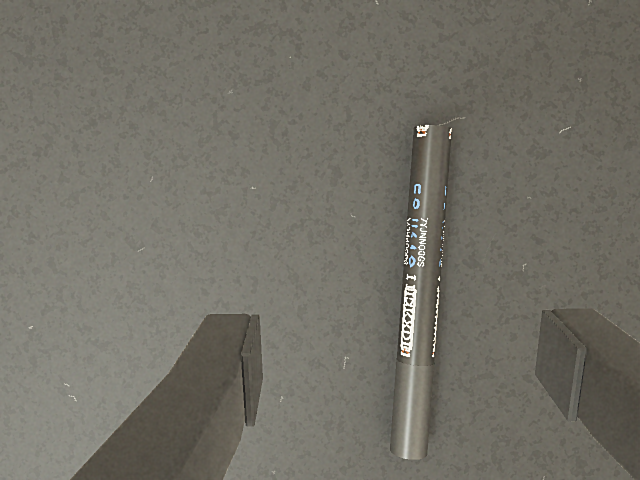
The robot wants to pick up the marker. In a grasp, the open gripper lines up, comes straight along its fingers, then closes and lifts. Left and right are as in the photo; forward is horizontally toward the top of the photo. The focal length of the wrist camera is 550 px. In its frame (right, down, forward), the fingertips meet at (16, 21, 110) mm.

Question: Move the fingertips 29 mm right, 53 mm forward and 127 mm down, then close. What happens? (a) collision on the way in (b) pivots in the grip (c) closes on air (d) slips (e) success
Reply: e
